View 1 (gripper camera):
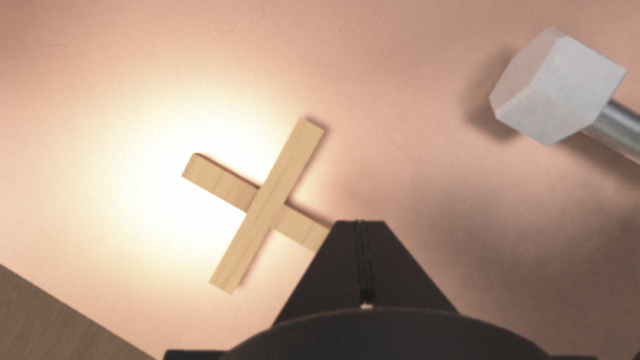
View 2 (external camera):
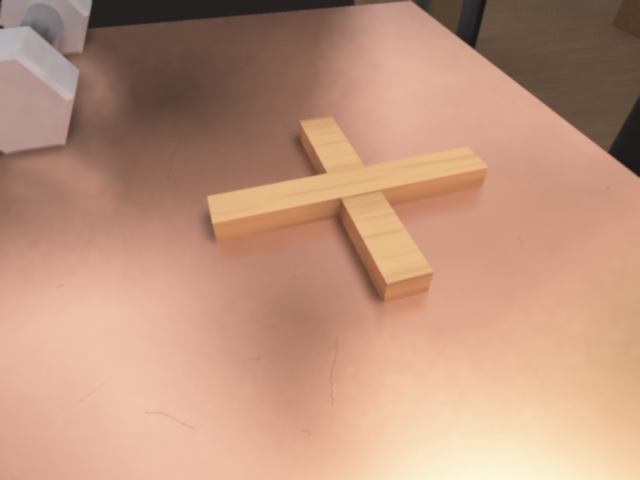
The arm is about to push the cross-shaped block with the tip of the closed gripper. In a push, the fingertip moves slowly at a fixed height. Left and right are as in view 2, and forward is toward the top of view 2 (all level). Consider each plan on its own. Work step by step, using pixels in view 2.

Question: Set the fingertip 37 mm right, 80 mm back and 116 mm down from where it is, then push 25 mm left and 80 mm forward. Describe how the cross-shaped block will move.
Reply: Center of mass: [352, 191]
Path: [321, 274] to [274, 158]
Looking along the push, its line passes 30 mm left of the center of mass.
Pushing on the left turns it clockwise.
Answer: It slides, and turns clockwise by about 45° (seen from above).

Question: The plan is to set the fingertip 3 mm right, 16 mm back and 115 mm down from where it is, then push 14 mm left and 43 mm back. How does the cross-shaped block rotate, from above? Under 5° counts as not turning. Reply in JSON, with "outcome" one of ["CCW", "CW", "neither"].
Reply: Center of mass: [352, 191]
Path: [253, 175] to [209, 236]
Looking along the push, its line passes 50 mm right of the center of mass.
Pushing on the right turns it counterclockwise.
Answer: {"outcome": "CCW"}

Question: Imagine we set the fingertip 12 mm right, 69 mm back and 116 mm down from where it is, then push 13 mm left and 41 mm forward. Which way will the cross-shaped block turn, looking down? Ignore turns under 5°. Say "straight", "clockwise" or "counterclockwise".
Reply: Center of mass: [352, 191]
Path: [260, 254] to [242, 192]
Looking along the push, its line passes 51 mm left of the center of mass.
Pushing on the left turns it clockwise.
Answer: clockwise
